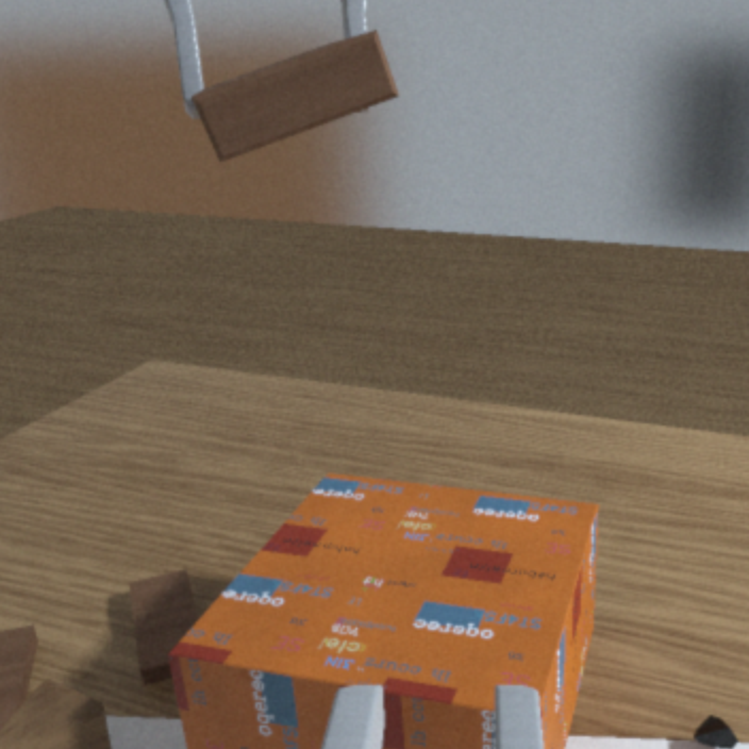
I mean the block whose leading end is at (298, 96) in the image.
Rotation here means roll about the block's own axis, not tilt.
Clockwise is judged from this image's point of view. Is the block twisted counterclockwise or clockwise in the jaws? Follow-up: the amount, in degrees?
17° counterclockwise
